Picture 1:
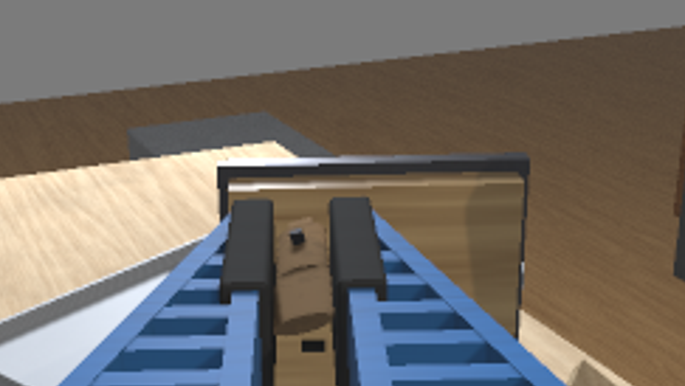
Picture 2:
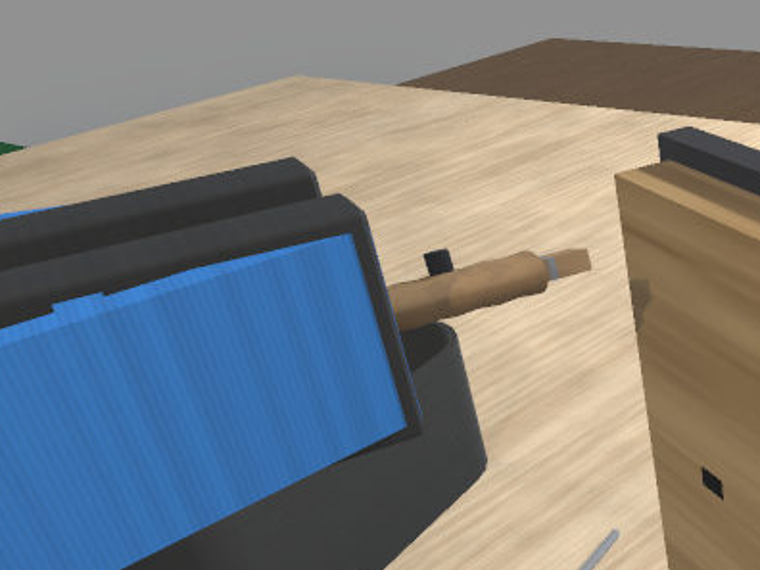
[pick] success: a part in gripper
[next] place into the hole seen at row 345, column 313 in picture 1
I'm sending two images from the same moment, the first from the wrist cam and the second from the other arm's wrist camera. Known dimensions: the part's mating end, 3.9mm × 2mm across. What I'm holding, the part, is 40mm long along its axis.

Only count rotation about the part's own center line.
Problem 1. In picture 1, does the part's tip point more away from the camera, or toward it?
Away
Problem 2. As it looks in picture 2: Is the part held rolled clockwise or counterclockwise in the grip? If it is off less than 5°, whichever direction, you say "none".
Counterclockwise
